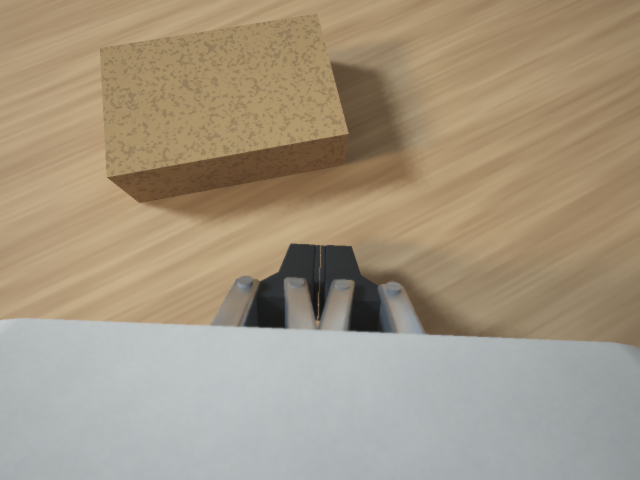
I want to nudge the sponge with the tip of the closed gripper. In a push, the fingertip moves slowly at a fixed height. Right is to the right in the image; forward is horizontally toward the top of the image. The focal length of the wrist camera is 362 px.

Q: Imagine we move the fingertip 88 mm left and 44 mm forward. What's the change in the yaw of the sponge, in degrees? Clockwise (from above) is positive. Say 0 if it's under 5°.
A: 19
